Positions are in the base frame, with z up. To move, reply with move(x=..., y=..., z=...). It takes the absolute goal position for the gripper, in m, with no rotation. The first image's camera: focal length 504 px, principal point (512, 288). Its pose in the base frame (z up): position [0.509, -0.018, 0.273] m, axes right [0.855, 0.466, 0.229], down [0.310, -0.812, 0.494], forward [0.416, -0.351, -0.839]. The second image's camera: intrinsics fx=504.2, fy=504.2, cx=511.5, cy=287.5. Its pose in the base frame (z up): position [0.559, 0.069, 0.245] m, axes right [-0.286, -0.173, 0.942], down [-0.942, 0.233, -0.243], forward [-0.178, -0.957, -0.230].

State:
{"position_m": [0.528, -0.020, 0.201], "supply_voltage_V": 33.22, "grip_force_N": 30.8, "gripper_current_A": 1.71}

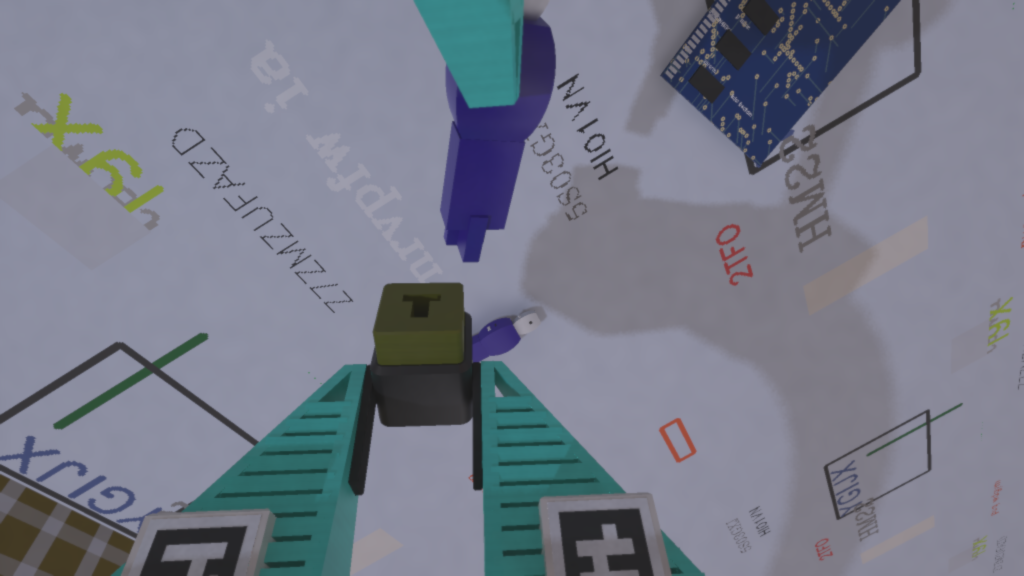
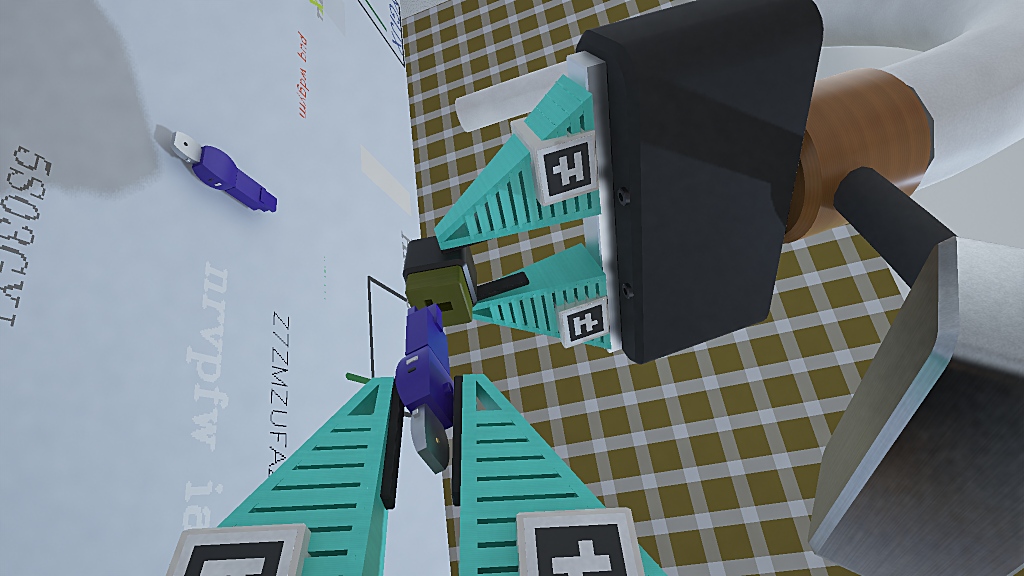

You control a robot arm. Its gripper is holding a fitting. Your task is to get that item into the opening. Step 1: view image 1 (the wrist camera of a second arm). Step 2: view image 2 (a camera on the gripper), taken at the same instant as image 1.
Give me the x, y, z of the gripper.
[0.528, -0.020, 0.201]
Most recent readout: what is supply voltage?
33.22 V
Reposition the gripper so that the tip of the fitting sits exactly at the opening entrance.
move(x=0.526, y=-0.034, z=0.199)
